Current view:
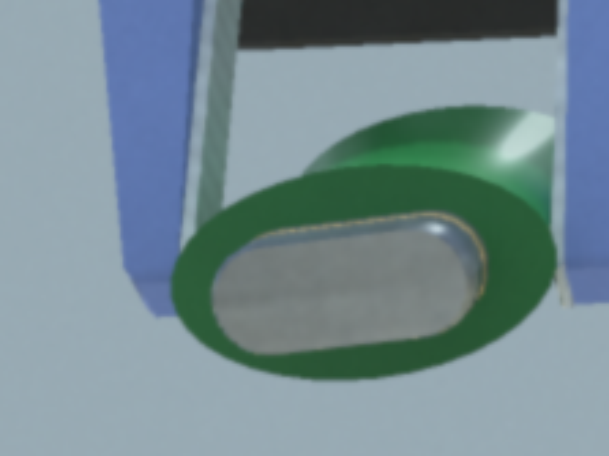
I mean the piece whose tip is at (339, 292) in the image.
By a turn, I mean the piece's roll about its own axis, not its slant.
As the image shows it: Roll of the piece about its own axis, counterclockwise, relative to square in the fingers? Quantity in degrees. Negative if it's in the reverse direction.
+5
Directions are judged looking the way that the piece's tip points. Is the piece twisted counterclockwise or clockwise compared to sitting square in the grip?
clockwise
